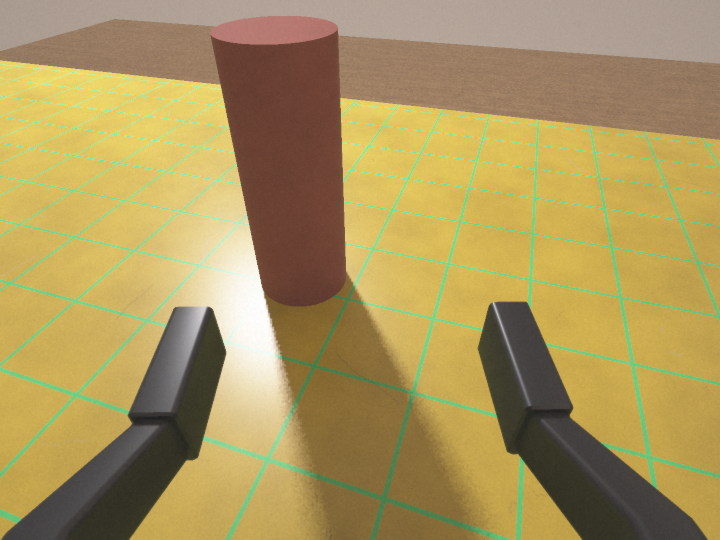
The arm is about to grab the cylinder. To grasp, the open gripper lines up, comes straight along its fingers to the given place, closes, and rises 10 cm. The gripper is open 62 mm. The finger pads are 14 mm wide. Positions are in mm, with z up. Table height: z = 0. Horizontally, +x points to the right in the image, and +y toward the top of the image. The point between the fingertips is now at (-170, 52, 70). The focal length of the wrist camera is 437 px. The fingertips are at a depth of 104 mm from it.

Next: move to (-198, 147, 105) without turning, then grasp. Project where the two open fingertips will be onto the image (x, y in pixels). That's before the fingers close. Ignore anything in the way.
(186, 61) and (362, 59)

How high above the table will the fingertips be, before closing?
105 mm

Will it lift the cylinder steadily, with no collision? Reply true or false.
true
